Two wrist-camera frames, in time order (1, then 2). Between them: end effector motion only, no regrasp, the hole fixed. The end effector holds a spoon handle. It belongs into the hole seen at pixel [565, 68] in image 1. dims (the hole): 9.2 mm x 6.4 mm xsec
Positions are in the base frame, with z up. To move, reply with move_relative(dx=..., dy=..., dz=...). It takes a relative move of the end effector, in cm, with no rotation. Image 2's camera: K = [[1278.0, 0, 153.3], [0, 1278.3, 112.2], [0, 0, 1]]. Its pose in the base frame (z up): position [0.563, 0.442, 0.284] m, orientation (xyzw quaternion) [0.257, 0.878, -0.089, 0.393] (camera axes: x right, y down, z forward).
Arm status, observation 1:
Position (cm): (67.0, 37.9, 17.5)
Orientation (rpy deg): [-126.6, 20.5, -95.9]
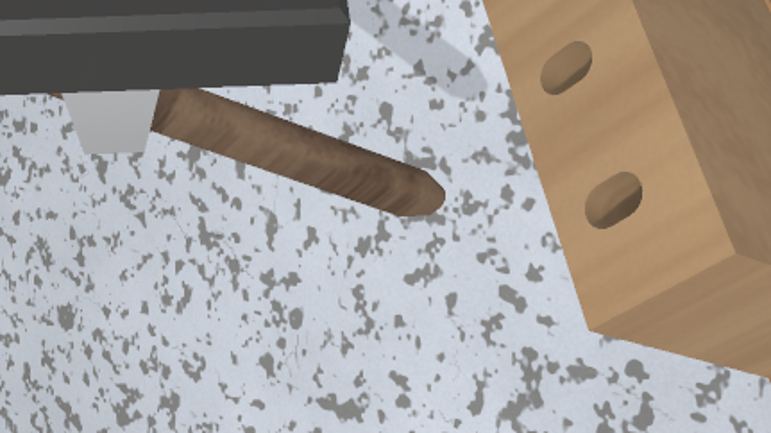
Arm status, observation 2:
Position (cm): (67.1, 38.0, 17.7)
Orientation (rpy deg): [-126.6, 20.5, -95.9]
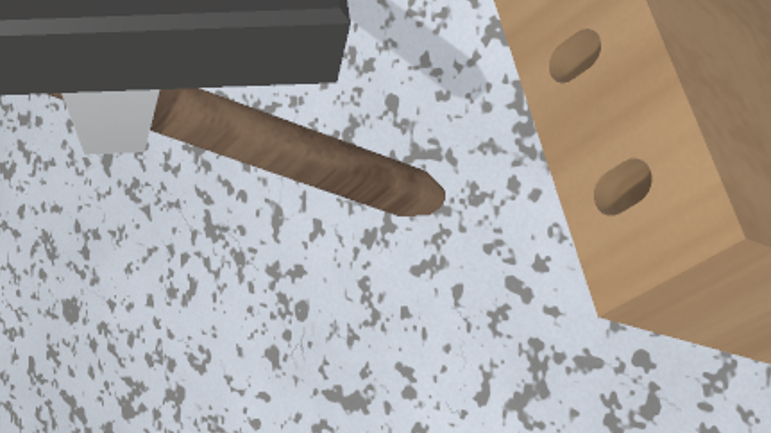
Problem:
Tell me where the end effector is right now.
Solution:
(67.1, 38.0, 17.7)
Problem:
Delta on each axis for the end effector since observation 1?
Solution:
(0.1, 0.1, 0.2)
